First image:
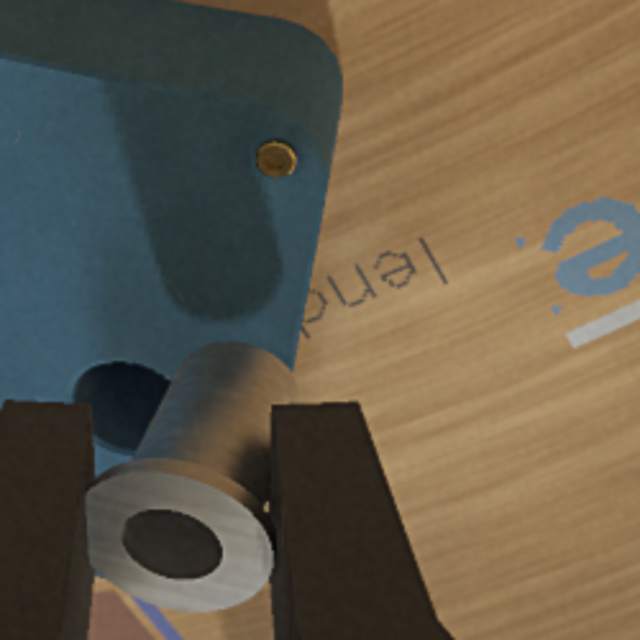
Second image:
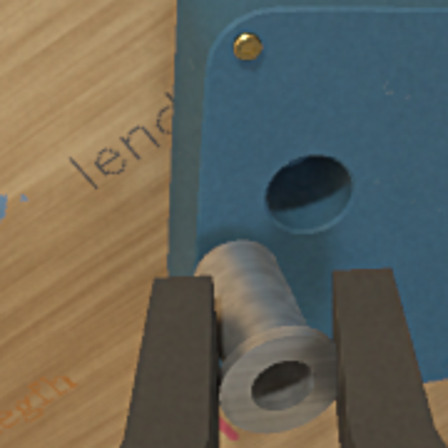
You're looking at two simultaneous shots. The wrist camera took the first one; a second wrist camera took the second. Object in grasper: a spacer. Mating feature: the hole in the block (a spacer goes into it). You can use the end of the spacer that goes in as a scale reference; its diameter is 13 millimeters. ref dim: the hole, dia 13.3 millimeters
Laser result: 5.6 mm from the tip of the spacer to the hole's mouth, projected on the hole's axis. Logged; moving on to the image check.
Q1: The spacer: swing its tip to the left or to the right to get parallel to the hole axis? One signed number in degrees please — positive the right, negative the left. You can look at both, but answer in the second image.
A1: 4
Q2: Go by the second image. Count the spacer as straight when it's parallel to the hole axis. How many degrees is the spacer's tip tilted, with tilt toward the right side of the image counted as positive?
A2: -4°
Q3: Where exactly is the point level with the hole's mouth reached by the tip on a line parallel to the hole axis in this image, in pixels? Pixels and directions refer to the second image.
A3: (228, 254)
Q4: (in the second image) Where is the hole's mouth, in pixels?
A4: (310, 195)
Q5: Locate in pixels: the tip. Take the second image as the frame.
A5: (235, 276)
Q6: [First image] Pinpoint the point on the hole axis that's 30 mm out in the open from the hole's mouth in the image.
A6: (51, 585)
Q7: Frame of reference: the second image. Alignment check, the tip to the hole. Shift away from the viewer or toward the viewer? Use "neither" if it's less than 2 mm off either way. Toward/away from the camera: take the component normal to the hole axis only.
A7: toward
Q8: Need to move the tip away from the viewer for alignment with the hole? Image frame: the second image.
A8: no
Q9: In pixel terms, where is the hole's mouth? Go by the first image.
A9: (128, 409)
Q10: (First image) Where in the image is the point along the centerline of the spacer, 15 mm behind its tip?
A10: (200, 477)
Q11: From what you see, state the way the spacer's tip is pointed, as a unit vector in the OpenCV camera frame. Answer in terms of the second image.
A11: [-0.25, -0.61, 0.75]
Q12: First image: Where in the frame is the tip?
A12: (236, 391)
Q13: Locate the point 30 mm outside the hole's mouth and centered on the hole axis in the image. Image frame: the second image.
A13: (365, 319)
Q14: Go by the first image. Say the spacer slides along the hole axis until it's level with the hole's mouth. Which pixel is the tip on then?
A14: (244, 362)
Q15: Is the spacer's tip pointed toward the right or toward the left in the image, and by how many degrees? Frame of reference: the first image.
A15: Toward the right, 4°
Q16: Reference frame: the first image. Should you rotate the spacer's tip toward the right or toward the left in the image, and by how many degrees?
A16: Toward the left, 4°
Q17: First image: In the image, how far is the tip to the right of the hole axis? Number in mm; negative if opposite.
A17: 10.4
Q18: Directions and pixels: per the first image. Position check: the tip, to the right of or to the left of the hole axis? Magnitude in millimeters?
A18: 10.4 mm right
